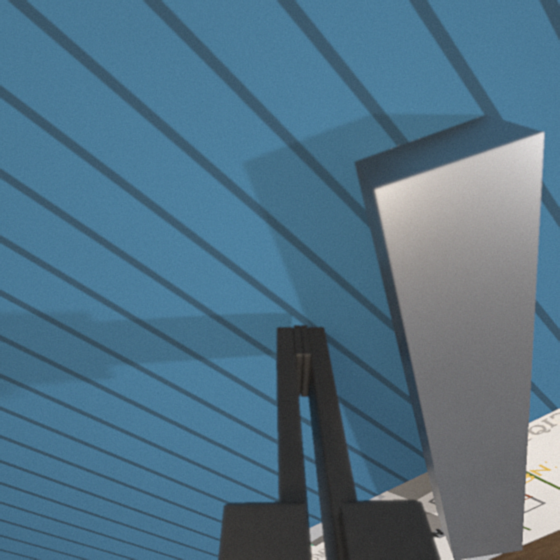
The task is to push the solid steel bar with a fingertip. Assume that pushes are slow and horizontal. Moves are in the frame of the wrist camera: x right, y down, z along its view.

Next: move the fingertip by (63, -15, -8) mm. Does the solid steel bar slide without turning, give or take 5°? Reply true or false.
false

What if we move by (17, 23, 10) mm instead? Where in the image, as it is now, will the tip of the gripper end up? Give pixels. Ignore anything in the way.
(340, 398)
